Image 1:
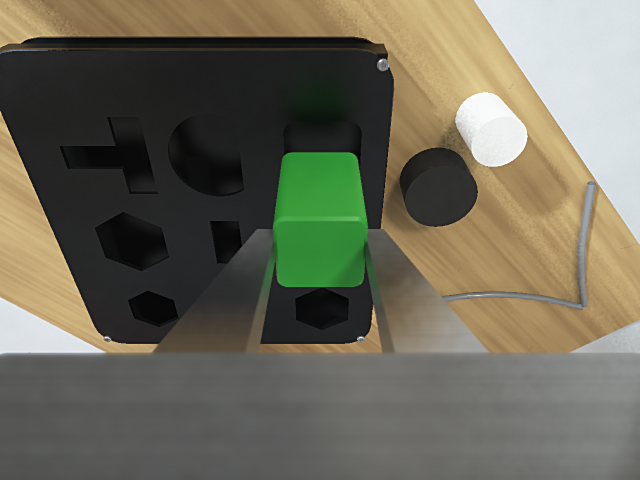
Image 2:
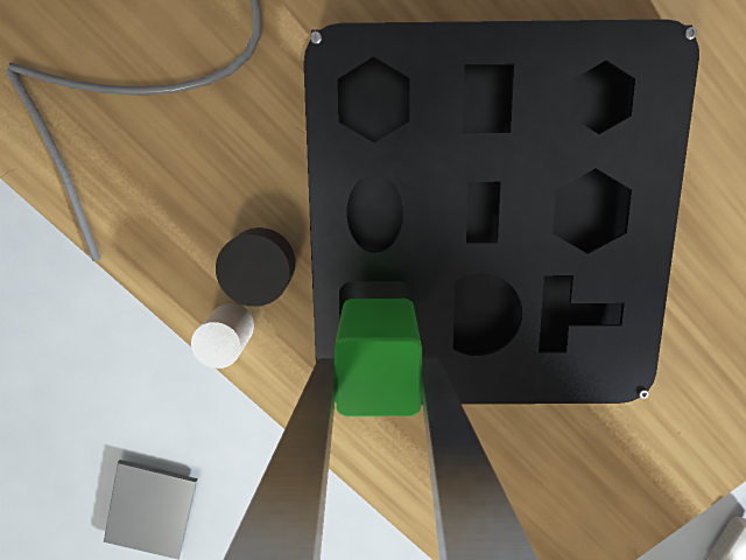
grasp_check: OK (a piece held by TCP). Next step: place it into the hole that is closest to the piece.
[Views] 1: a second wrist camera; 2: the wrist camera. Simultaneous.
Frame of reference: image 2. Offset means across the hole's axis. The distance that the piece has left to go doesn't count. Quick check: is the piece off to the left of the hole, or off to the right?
It's off to the right.

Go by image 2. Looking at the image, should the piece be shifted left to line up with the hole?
Yes

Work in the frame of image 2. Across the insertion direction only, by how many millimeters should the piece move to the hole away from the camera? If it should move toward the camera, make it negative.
+1.0 mm
